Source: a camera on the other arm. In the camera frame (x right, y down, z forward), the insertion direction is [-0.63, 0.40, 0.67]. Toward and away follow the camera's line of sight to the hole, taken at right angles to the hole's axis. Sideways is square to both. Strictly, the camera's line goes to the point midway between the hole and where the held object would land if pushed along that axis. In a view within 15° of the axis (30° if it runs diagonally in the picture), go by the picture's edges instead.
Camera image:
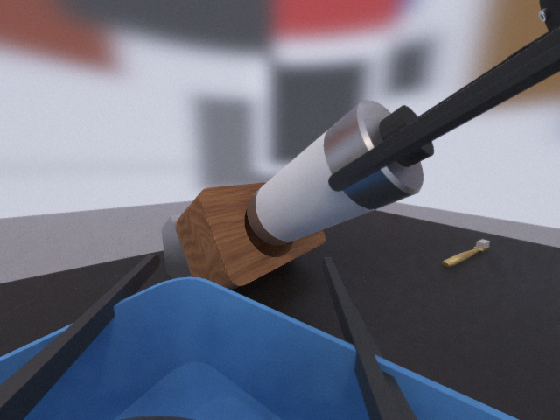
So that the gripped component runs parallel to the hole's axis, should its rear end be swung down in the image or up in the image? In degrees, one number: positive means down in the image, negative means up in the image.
-1
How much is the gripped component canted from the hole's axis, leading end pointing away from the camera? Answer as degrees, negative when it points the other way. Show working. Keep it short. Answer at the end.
Leading end at (273, 216)
50 mm back along its center line: (305, 197)
If it were straight, that would be at (309, 194)
The difference has a component of 4.2 px toward the camera
At about 0.68 px/mm, that's 4.2 / 0.68 = 6.2 mm
Its rear end leans asin(6.2 / 50) = 7° that way, so its leading end points away from the camera
=> 7
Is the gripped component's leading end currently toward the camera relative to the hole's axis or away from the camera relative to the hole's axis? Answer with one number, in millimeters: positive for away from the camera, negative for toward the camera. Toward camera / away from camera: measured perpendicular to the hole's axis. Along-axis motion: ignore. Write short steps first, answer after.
Leading end at (273, 216), hole at (270, 226)
Gap along the axis ≈ 4.3 mm
Pushed straight in, it lands at (270, 218)
Its miss has a component of 4.1 px away from the camera
Scale that way ≈ 0.72 px/mm
Offset = 4.1 / 0.72 = 5.7 mm
=> 5.7
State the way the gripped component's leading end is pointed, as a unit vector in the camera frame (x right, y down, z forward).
[-0.56, 0.34, 0.76]
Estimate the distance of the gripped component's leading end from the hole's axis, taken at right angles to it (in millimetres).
9.8 mm
